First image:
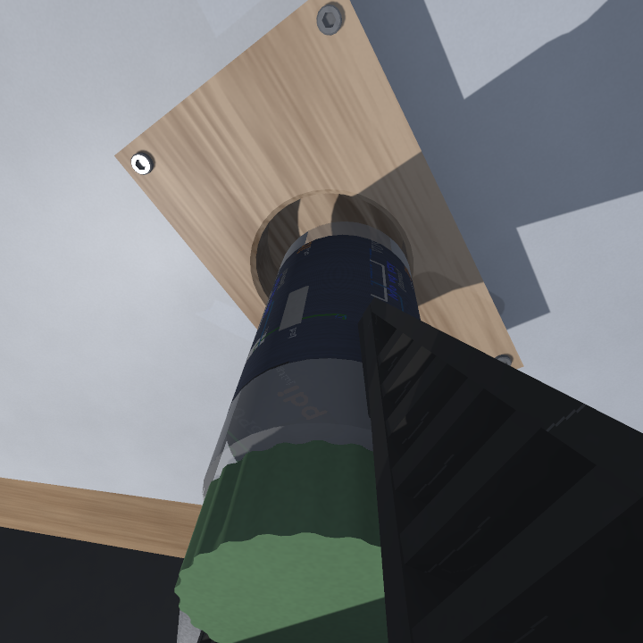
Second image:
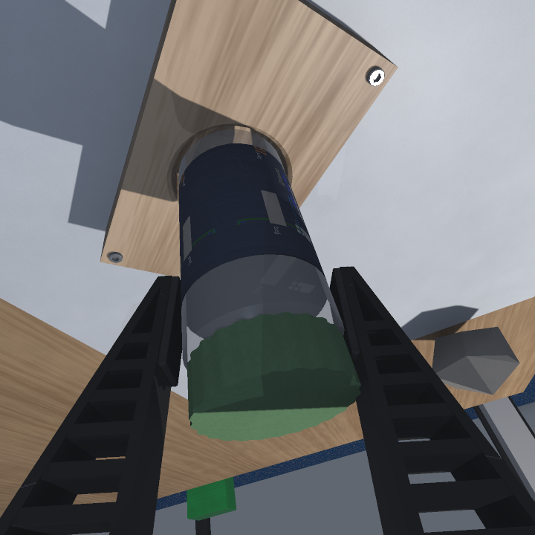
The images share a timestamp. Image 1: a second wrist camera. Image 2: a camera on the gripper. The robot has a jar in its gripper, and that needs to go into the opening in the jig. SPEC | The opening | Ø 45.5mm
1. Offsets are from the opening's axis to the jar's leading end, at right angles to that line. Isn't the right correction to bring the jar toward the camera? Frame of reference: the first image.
Yes
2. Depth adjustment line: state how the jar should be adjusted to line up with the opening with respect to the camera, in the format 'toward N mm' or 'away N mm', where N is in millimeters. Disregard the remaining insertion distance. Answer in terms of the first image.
toward 2.1 mm
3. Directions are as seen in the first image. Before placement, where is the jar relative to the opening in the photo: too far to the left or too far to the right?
It's too far to the right.
